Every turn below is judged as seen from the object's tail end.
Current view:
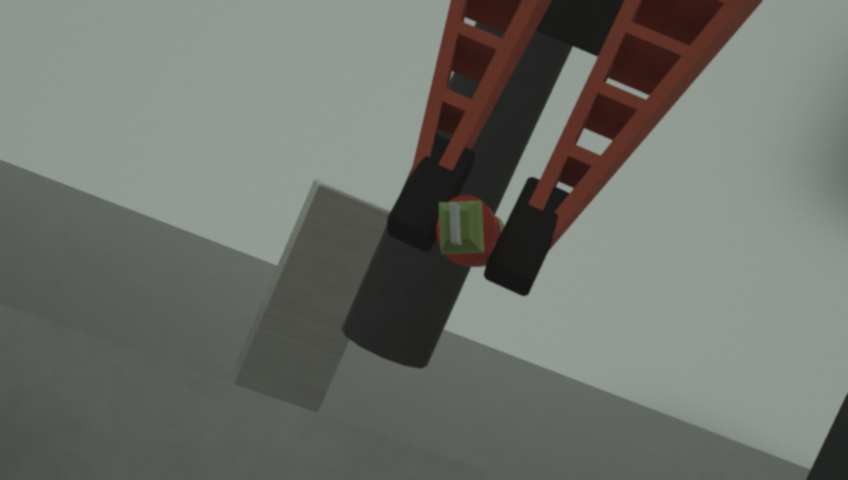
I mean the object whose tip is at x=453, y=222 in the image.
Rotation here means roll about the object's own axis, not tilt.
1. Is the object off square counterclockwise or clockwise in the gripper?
Clockwise
